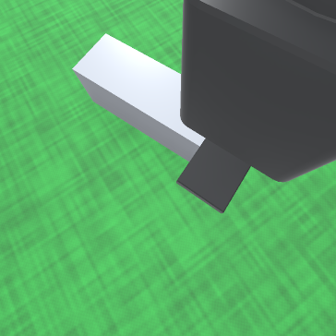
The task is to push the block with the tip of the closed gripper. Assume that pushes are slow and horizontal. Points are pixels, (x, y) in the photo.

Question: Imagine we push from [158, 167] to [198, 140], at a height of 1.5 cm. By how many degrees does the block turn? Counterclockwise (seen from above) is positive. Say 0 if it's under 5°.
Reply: 25
